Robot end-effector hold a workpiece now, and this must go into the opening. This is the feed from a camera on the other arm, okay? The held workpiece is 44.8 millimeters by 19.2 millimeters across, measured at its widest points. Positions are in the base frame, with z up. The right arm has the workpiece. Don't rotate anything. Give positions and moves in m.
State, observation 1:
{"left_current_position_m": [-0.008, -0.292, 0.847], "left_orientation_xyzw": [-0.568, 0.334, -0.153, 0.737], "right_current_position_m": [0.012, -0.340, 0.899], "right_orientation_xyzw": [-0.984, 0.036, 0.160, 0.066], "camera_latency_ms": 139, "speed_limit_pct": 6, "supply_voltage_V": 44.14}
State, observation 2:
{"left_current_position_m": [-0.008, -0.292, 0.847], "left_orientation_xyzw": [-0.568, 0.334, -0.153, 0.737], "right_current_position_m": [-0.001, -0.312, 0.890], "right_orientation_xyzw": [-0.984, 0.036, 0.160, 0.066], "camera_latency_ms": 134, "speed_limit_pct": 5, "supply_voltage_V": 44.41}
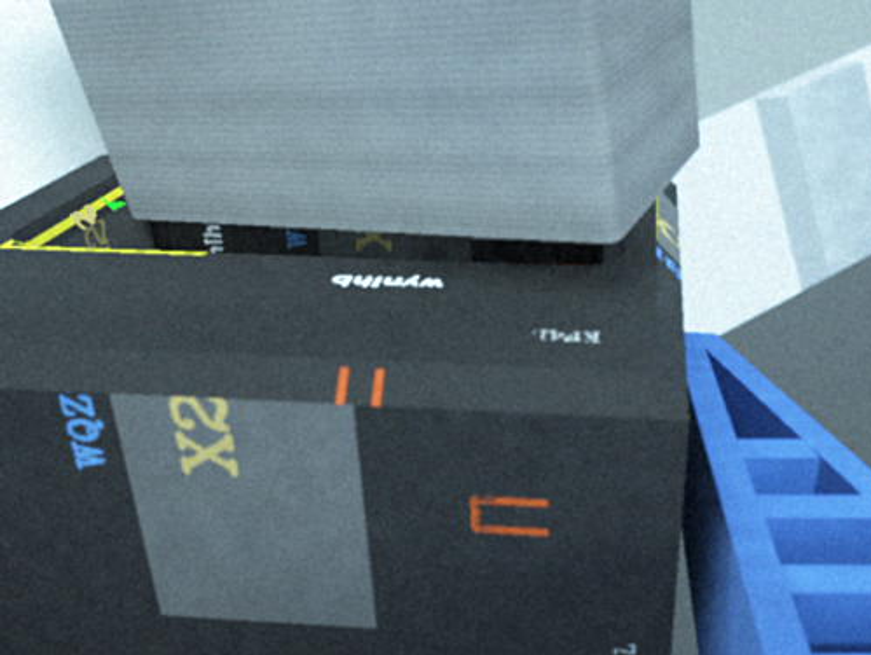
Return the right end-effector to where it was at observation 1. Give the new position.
[0.012, -0.340, 0.899]
